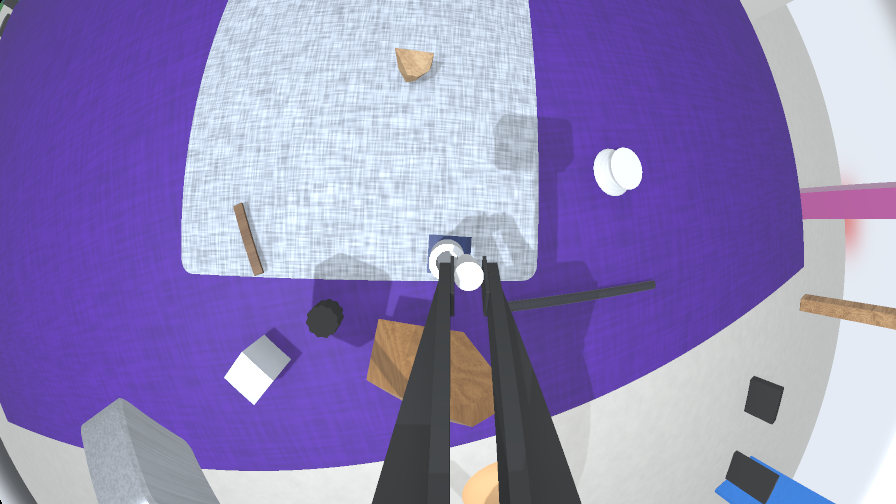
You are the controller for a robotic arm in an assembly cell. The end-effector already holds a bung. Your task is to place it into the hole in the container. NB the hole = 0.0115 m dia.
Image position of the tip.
x=465, y=262

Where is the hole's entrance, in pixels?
x=447, y=262

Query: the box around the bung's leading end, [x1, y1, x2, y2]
[456, 253, 474, 271]

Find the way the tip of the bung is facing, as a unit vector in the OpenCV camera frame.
[0.00, -0.14, 0.99]

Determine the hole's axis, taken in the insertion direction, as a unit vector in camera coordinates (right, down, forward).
[-0.02, -0.04, 1.00]

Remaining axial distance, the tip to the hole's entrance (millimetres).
Hard to tell from nearly end-on: about 0 to 12 mm. A side view would help.

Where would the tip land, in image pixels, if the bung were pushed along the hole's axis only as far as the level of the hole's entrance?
x=465, y=262

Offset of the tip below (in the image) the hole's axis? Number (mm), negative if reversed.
0.0

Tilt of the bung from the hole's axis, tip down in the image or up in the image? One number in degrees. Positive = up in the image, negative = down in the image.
+6

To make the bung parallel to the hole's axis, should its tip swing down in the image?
Yes

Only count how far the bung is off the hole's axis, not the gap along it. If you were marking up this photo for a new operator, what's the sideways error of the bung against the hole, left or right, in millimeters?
Right, 8.9 mm

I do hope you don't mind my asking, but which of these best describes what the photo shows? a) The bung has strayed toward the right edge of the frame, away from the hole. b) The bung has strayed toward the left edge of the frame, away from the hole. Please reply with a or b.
a

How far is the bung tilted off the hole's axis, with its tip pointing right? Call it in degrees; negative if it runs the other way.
+1

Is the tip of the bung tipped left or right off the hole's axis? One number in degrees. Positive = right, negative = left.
+1
